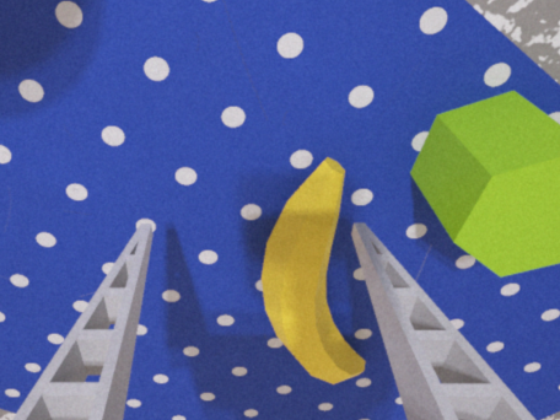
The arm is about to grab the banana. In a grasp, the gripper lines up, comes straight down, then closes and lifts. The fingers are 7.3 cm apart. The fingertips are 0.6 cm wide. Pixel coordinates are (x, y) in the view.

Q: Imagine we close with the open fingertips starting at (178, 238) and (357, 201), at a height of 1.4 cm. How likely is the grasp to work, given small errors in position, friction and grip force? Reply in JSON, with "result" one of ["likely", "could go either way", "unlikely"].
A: {"result": "could go either way"}
